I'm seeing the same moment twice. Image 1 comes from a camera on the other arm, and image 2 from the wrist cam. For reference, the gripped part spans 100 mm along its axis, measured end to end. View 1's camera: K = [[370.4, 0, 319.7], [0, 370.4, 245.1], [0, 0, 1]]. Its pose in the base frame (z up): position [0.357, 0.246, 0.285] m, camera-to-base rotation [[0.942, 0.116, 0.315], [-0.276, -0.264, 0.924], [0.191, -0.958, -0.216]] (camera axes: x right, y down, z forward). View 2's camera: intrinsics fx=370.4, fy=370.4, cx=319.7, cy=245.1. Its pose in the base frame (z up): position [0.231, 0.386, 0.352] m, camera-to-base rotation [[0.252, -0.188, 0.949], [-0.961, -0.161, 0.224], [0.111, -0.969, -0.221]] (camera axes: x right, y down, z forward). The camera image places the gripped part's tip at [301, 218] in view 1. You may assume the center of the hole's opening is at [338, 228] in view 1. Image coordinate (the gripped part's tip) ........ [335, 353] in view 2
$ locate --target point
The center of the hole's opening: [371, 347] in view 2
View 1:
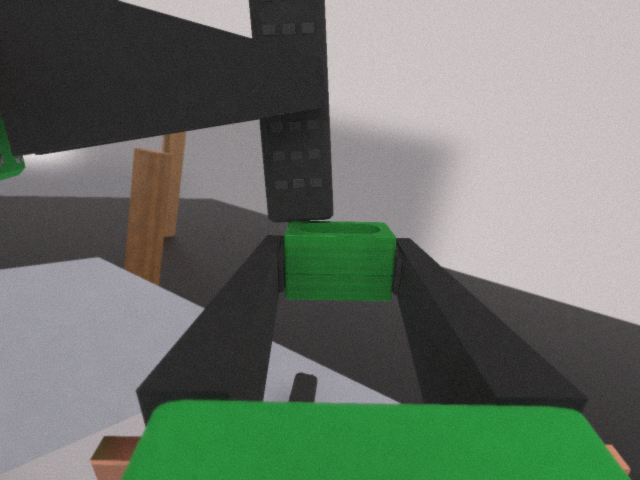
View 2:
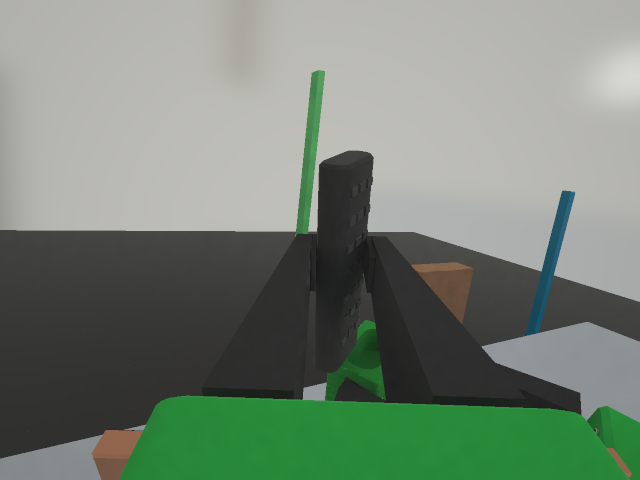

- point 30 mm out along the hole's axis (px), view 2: [378, 298]

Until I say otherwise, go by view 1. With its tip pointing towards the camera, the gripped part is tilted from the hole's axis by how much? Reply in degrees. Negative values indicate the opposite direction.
0

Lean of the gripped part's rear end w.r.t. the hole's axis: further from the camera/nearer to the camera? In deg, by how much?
0°

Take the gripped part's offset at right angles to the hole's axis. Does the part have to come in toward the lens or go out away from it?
in

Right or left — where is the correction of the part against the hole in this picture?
Right
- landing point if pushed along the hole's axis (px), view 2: [335, 355]

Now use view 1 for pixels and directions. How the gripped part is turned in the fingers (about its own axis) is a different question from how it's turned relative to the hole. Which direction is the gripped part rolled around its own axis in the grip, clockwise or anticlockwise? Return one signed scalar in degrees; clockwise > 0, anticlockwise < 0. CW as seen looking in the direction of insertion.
28
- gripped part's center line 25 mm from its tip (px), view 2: [338, 313]
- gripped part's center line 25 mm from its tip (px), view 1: [297, 164]

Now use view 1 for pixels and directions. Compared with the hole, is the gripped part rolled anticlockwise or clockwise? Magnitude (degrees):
3° anticlockwise
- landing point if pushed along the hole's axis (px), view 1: [301, 221]
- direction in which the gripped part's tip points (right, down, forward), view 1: [0.05, 0.96, 0.27]

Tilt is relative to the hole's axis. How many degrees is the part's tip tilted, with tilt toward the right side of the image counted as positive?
4°

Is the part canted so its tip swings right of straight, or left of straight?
Right
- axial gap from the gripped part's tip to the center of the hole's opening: 0.11 cm
